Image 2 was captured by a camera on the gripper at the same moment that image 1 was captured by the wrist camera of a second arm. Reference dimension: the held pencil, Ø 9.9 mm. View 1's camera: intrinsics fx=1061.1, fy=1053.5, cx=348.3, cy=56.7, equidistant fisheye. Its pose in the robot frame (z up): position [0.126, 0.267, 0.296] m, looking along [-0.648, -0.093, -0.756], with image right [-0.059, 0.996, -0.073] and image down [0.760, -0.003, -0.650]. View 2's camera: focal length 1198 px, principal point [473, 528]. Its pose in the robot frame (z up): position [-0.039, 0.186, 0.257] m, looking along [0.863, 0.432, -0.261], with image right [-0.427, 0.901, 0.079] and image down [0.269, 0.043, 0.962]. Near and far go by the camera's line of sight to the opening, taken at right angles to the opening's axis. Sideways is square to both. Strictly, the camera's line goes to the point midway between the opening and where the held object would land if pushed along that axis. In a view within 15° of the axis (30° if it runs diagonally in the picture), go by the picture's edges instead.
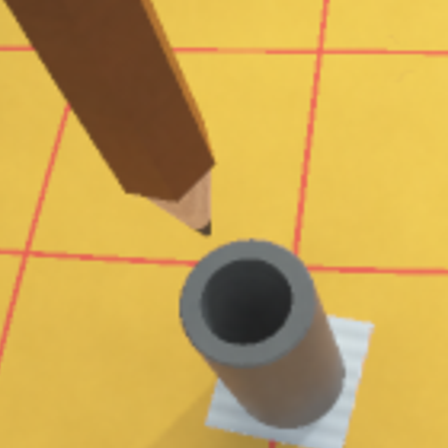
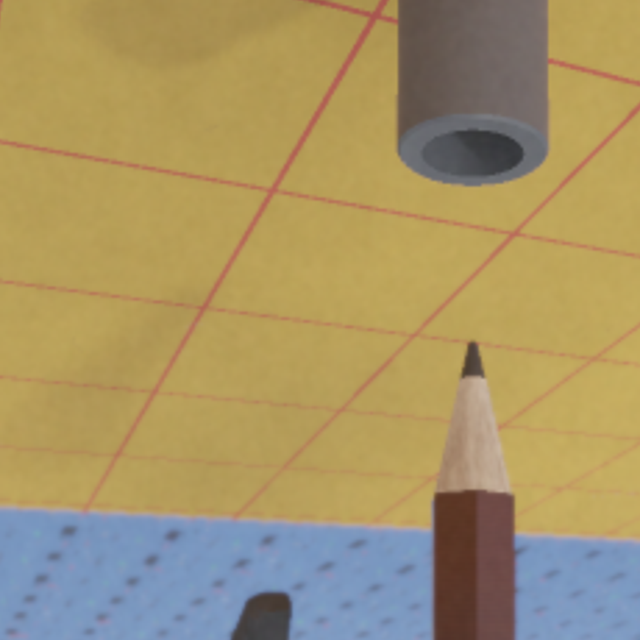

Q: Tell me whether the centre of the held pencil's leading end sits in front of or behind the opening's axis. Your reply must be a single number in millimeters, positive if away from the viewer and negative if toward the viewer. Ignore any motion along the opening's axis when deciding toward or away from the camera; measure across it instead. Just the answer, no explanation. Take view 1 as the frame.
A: -0.2
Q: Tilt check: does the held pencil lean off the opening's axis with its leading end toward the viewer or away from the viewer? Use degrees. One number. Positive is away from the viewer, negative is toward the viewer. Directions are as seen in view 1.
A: 0
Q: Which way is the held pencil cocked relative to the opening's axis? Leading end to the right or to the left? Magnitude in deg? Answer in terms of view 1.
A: 0°
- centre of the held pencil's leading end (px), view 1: [206, 232]
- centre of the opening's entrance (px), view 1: [246, 301]
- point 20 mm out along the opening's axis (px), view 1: [210, 238]
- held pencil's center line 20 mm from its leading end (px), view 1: [157, 142]
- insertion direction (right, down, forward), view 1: [0.10, 0.54, 0.83]
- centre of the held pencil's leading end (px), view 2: [472, 342]
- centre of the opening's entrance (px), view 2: [472, 154]
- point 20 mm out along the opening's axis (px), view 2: [472, 324]
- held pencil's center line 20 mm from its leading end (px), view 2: [472, 521]
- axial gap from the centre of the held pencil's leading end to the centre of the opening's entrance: 22.0 mm
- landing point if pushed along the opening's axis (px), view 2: [472, 155]
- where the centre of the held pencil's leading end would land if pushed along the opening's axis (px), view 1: [246, 302]
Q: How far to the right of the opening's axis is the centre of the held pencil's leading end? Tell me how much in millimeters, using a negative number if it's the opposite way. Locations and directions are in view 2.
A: 0.0
